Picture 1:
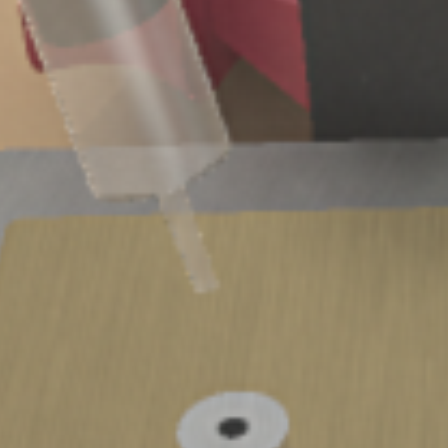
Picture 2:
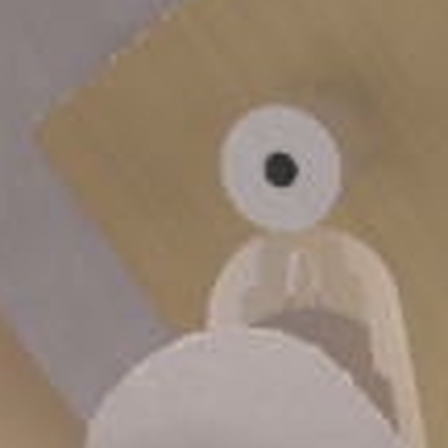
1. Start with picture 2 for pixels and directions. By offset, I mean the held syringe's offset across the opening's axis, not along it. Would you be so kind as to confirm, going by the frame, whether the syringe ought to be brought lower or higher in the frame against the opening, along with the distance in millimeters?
Higher, 5.6 mm
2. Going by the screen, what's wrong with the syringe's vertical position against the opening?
It's low
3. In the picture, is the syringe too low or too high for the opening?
It's too low in the picture.
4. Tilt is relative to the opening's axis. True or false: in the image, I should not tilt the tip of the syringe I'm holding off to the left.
True
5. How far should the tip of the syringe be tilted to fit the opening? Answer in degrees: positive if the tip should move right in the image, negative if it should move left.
+18°
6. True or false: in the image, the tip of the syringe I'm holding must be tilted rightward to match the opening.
True
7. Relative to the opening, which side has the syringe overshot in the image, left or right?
Right
